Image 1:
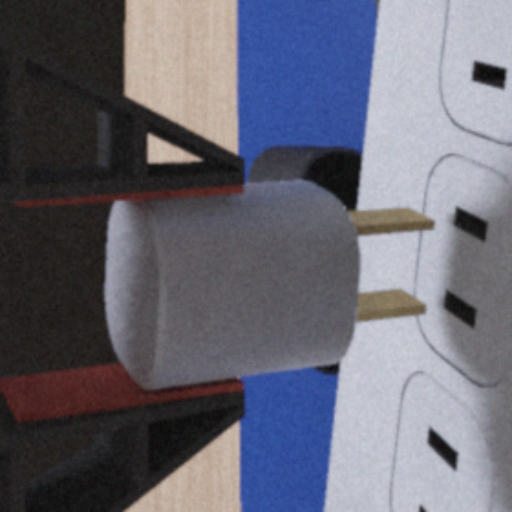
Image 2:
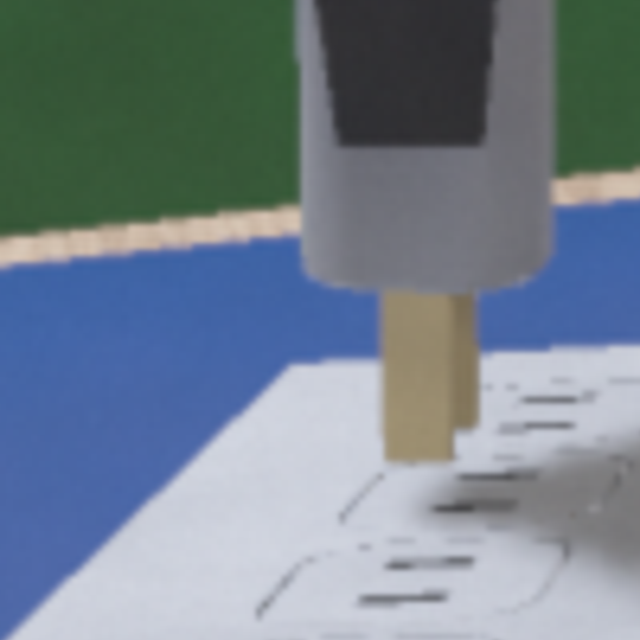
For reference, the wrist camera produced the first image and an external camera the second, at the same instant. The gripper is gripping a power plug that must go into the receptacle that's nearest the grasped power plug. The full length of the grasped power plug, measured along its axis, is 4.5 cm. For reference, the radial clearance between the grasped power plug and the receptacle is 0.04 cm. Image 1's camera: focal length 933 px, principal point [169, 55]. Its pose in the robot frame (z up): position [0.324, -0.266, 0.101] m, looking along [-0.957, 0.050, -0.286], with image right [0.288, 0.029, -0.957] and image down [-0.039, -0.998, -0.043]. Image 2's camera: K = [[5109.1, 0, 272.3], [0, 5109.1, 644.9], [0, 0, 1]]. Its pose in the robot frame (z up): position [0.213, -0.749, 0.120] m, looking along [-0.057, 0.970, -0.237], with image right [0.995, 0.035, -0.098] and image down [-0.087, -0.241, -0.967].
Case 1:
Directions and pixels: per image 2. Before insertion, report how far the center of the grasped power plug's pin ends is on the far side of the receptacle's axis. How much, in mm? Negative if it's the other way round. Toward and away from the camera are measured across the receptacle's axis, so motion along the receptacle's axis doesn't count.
0.3

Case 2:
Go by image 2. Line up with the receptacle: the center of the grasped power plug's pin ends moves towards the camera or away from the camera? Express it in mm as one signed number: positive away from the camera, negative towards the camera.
-0.3

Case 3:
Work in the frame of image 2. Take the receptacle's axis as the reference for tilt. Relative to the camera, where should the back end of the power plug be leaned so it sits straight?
Away from the camera

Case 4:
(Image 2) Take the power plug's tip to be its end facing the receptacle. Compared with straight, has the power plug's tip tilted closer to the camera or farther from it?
Farther from the camera.

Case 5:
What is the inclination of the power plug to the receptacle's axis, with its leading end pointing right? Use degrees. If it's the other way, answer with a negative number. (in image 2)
-5

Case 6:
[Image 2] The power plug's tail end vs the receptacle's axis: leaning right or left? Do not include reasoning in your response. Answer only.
Right

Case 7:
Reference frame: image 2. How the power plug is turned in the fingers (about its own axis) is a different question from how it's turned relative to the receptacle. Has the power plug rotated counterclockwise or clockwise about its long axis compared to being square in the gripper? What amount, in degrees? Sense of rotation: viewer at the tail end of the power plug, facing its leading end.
Clockwise, 8°
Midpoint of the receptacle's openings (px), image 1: [464, 266]
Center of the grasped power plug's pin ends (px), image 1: [419, 259]
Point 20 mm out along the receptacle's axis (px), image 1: [339, 269]
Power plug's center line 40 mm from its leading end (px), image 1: [166, 284]
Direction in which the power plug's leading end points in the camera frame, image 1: [0.93, 0.00, 0.37]
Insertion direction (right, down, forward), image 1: [0.96, 0.04, 0.29]
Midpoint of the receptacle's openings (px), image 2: [486, 491]
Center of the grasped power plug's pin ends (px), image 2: [431, 446]
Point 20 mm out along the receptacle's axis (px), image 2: [466, 277]
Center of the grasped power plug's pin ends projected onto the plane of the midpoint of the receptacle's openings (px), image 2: [435, 494]
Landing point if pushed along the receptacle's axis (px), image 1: [446, 259]

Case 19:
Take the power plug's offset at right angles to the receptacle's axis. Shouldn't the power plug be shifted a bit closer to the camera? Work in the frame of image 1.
Yes

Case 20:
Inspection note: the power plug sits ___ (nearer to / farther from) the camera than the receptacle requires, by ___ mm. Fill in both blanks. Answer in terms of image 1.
Farther from, 4.5 mm
